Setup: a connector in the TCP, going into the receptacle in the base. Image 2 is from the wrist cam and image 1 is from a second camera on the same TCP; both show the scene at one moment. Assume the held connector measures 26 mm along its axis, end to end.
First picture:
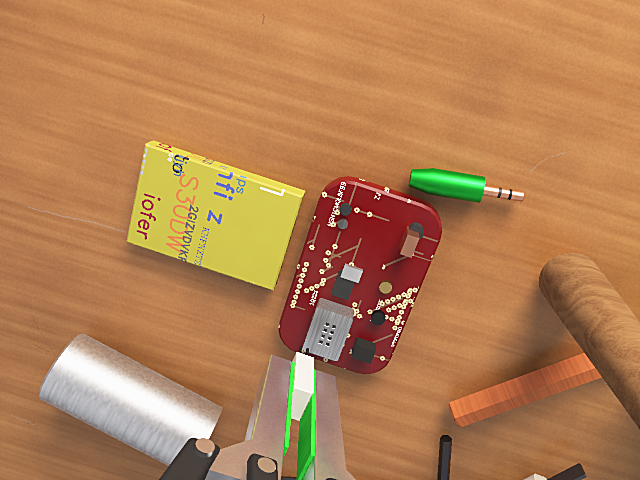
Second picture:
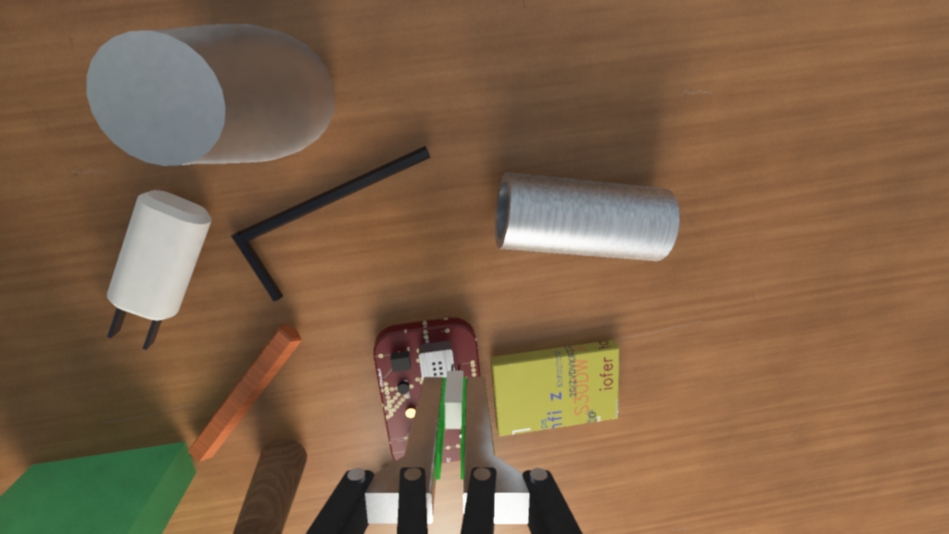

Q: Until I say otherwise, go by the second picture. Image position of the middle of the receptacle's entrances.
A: [438, 371]
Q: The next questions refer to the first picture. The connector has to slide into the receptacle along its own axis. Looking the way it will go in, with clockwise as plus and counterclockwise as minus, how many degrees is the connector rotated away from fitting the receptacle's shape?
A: +5°
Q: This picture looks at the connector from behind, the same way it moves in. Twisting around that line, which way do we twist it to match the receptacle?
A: Counterclockwise.
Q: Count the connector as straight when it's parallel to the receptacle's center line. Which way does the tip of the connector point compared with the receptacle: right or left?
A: Left
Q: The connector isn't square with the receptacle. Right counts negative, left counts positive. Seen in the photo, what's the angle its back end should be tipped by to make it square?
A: 7°
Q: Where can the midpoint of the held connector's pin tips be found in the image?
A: [299, 356]
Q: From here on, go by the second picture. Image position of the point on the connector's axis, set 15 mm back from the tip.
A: [454, 396]
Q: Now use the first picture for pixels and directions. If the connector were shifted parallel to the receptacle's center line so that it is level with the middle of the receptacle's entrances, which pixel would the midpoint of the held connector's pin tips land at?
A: [304, 340]
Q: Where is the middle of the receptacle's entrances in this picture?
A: [327, 334]
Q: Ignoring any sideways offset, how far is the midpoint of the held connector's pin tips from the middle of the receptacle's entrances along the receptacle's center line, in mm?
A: 11.3 mm
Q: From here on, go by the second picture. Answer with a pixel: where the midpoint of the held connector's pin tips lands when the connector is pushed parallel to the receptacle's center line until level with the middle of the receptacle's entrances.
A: [453, 358]
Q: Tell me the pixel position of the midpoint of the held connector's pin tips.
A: [456, 373]
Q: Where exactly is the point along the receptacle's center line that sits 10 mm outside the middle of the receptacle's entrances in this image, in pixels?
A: [439, 385]
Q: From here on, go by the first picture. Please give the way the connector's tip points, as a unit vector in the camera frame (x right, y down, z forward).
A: [0.00, -0.36, 0.93]
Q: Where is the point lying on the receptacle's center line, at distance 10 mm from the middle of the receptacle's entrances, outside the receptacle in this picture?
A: [324, 349]
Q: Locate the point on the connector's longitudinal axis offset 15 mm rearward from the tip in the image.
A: [298, 382]
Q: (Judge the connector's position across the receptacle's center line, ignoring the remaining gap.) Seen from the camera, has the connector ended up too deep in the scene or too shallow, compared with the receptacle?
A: Too deep
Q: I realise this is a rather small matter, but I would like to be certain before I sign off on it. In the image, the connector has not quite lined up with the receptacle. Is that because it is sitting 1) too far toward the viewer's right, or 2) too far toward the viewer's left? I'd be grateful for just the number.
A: 2
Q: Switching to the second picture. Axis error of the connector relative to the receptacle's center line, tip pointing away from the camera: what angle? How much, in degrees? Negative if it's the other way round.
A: -1
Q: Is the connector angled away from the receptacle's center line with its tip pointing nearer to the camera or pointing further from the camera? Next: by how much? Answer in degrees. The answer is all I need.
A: 1° nearer
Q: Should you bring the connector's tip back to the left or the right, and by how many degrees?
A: The left, 7°
